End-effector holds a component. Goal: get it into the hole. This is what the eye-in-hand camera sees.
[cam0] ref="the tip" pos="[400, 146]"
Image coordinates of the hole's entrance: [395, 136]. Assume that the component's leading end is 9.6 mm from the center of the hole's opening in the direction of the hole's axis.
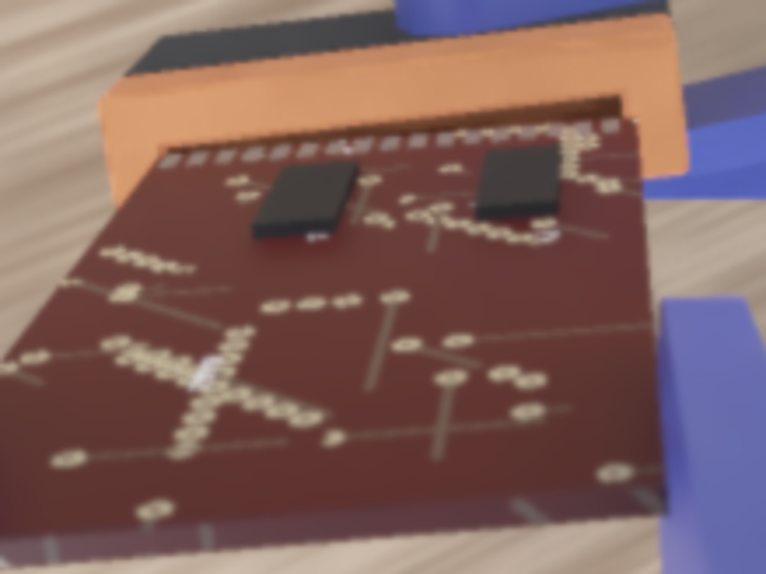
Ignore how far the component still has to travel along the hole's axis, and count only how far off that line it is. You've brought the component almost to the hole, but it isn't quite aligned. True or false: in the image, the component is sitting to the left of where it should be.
False
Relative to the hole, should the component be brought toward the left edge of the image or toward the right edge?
It should be brought toward the left edge.
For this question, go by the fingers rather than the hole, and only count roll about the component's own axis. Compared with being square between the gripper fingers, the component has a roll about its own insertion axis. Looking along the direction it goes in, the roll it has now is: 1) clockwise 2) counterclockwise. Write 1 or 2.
2
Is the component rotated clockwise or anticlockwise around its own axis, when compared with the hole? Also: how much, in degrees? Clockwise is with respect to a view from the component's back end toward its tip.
2° clockwise
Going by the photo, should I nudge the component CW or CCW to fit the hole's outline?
Nudge it 2° CCW.
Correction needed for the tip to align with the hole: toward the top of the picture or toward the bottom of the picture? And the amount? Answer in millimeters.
1.8 mm down
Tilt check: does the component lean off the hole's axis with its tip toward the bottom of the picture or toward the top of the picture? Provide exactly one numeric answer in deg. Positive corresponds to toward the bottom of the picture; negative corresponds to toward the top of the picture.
0
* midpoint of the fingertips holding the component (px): [313, 397]
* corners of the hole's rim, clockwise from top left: [164, 149], [621, 96], [624, 123], [169, 177]
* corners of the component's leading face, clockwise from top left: [159, 154], [637, 116], [639, 137], [162, 175]
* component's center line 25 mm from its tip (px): [364, 248]
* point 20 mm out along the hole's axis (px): [368, 209]
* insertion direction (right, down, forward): [-0.02, -0.21, 0.98]
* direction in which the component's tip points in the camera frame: [-0.02, -0.21, 0.98]
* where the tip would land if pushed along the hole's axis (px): [411, 114]
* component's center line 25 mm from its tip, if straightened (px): [364, 248]
